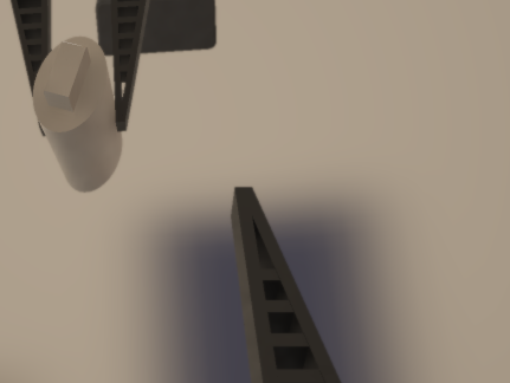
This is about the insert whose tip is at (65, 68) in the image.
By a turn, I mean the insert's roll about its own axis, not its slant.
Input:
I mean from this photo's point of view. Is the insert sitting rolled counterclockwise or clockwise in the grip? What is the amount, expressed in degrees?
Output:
19.6° clockwise
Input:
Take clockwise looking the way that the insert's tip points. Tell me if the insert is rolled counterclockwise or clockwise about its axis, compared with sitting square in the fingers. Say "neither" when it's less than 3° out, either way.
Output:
counterclockwise
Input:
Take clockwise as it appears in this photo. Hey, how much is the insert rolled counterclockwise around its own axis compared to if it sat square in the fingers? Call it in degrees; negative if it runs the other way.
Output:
-19.6
